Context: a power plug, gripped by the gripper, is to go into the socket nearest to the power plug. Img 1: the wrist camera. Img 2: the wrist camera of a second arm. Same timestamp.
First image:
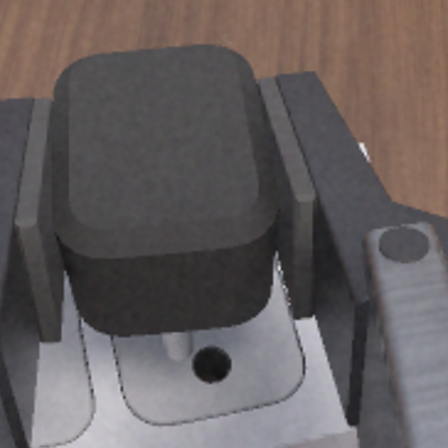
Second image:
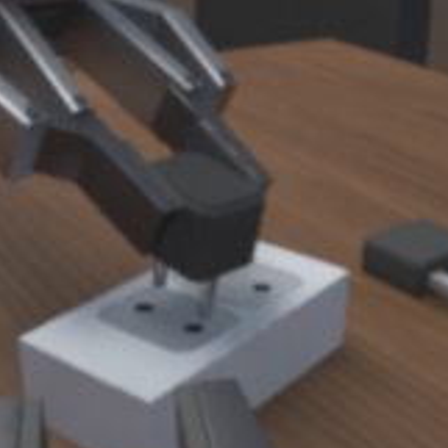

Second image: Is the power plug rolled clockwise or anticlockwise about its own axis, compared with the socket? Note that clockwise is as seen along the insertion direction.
clockwise
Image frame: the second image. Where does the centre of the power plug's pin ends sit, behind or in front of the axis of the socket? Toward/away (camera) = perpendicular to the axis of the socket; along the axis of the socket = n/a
behind
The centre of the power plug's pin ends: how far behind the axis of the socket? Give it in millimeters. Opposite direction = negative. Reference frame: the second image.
2
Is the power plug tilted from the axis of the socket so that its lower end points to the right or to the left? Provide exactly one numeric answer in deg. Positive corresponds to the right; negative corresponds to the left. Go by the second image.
-8
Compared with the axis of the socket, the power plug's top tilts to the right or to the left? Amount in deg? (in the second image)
8° right
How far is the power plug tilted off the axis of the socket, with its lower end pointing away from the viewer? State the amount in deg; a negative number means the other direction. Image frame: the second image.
5
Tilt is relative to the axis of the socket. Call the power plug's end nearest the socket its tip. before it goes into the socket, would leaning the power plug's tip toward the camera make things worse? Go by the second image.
no
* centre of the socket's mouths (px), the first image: (198, 309)
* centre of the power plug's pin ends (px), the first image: (173, 294)
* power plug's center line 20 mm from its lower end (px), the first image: (166, 222)
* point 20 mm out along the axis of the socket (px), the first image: (203, 261)
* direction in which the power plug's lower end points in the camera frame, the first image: [0.04, 0.74, 0.67]
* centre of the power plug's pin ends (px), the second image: (180, 300)
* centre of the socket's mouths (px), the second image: (168, 317)
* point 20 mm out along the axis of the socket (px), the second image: (168, 255)
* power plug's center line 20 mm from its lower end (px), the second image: (191, 240)
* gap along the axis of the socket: 5 mm
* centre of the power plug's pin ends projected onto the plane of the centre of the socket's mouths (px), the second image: (180, 314)
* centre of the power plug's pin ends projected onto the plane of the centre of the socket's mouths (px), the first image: (173, 304)
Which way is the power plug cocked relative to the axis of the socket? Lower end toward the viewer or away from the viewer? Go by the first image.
toward
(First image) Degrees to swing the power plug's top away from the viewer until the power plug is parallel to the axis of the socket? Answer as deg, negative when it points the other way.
-9
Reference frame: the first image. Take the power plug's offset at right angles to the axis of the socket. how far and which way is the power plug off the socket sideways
4 mm left
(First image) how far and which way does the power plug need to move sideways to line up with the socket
4 mm right
